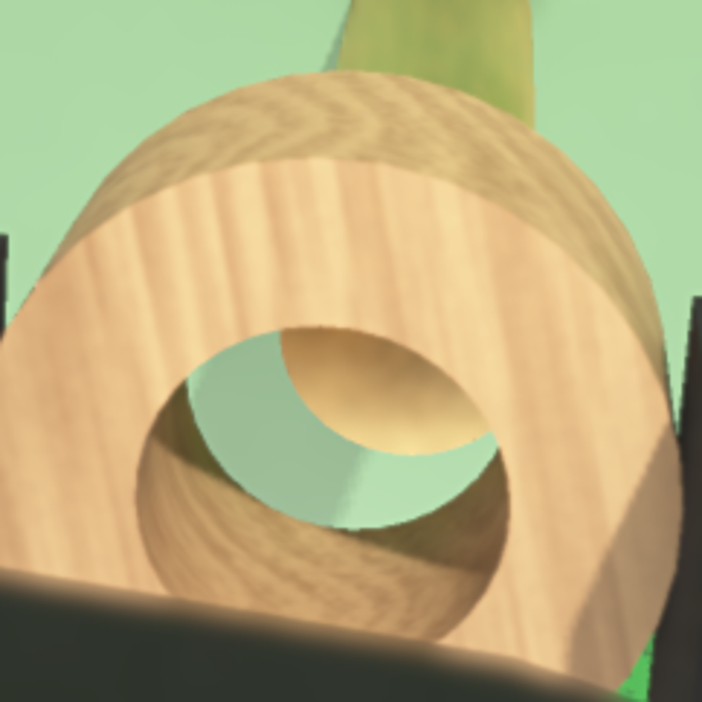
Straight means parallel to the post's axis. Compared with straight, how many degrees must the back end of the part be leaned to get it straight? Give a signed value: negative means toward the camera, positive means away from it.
+3°

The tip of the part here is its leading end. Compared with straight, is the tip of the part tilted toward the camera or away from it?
The tip is tilted 3° away from the camera.

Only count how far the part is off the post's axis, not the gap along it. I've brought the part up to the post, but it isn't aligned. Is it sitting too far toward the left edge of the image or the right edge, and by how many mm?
The left edge, 3 mm

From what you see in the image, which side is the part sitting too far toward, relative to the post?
The left

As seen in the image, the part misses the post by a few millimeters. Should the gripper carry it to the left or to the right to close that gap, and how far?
To the right, 3 mm
